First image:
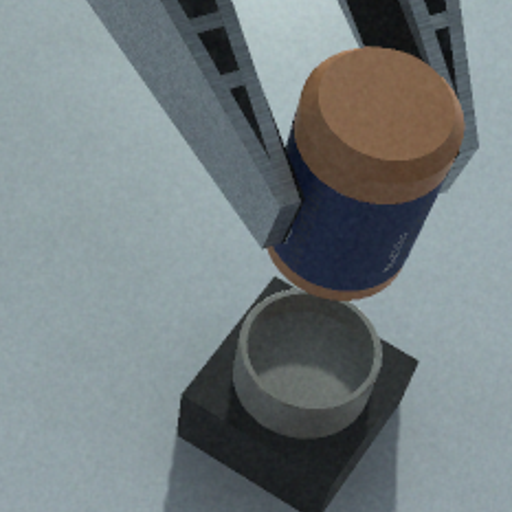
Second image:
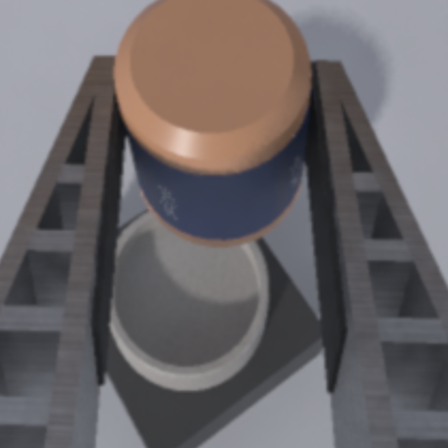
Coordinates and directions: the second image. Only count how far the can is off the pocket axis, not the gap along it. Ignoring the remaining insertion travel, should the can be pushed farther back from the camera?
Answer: No.

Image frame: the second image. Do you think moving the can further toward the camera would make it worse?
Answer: No

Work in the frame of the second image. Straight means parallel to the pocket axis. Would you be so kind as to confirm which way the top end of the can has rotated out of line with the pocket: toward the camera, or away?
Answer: Away

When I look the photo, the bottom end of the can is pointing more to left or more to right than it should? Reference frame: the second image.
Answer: right

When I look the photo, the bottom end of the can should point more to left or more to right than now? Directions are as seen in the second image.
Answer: left

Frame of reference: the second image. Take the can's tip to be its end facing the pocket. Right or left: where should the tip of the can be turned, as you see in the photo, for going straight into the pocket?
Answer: left

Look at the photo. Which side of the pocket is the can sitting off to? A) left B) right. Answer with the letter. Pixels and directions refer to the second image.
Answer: B

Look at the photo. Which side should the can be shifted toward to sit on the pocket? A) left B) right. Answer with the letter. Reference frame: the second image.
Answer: A

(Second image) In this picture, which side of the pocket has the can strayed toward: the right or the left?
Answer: It has strayed toward the right.
